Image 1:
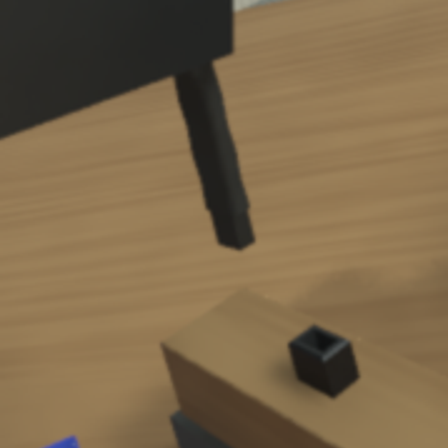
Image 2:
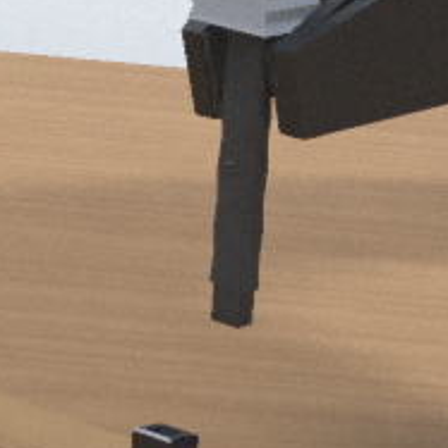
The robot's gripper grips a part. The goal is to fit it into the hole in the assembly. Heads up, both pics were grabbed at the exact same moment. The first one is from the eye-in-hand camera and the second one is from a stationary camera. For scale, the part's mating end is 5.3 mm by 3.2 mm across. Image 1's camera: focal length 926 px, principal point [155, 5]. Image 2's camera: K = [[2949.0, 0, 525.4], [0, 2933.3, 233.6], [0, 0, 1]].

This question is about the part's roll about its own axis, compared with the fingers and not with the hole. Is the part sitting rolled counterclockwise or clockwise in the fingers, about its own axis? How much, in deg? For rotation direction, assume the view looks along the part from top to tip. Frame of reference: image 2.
Unclear from this view: probably between 17 degrees clockwise and 11 degrees counterclockwise. I'd look again from closer, or from another side.

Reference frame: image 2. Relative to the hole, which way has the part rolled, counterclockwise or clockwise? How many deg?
Hard to tell from this view: somewhere between 16 degrees clockwise and 12 degrees counterclockwise. I'd look again from closer, or from another side.

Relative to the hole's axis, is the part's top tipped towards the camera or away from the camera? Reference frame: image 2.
Towards

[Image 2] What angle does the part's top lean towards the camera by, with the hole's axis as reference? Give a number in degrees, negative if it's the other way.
4

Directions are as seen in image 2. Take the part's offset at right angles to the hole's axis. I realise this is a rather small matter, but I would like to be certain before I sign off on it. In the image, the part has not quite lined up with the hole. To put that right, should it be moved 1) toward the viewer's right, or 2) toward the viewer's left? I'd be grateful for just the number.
2

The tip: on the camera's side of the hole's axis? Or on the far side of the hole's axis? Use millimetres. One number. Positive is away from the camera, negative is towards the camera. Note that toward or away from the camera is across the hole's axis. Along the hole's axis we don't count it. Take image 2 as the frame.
-0.8

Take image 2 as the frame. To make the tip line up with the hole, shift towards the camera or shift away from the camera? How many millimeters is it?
0.8 mm away

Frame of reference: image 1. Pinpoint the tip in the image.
[236, 243]

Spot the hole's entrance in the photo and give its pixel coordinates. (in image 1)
[318, 340]

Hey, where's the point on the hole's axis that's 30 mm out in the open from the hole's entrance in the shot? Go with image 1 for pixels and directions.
[270, 163]

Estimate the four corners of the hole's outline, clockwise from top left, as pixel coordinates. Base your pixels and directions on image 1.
[297, 340], [313, 328], [338, 340], [322, 352]

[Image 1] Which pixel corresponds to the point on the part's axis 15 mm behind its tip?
[213, 151]

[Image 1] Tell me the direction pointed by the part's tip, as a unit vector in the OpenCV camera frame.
[0.25, 0.96, 0.14]

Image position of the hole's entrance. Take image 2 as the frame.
[165, 430]

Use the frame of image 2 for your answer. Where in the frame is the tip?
[231, 322]

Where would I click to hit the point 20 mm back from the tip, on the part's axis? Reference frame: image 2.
[240, 193]

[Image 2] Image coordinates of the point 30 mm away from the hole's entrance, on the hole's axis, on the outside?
[181, 236]

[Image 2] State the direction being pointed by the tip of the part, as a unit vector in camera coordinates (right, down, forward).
[-0.09, 0.96, 0.27]

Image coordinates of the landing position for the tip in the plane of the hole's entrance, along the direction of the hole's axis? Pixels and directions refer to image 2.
[221, 436]

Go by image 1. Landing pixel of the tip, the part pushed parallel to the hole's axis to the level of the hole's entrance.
[265, 343]

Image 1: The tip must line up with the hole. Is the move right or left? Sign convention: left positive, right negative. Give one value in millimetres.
-8.0

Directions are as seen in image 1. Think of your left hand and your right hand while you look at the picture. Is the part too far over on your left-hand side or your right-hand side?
It's too far over on the left-hand side.
